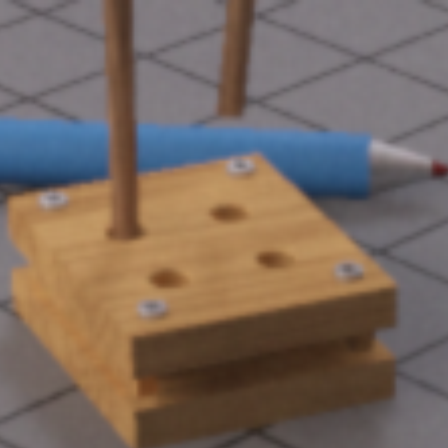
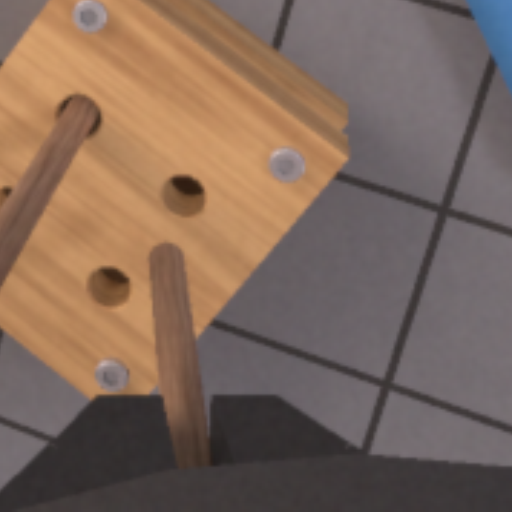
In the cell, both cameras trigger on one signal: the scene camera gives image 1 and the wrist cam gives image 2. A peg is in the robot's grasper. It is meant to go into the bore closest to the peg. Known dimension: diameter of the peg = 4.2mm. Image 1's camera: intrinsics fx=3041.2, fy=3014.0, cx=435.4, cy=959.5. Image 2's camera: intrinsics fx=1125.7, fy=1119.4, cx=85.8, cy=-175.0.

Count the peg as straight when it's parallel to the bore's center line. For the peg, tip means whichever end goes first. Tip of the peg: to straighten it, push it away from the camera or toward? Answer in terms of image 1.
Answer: Away
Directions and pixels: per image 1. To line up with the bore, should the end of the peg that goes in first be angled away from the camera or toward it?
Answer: away
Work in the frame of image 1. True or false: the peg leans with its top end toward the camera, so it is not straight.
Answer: False
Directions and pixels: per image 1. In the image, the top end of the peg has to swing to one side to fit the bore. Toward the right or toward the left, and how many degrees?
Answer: Toward the left, 7°
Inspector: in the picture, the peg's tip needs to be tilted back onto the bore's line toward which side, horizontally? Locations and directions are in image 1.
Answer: Right
